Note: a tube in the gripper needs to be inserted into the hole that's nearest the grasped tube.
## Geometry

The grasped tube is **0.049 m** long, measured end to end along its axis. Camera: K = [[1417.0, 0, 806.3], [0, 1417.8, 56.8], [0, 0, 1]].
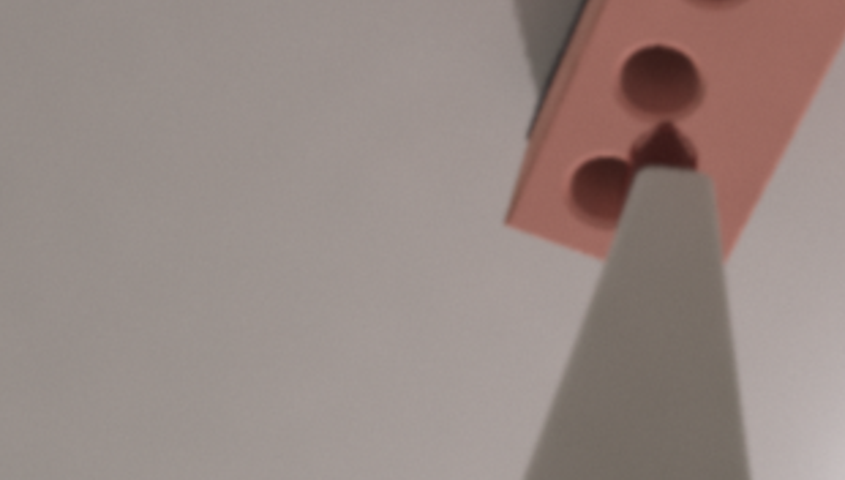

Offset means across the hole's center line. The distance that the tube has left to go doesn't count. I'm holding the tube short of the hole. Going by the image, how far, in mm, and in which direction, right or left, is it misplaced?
2 mm, right
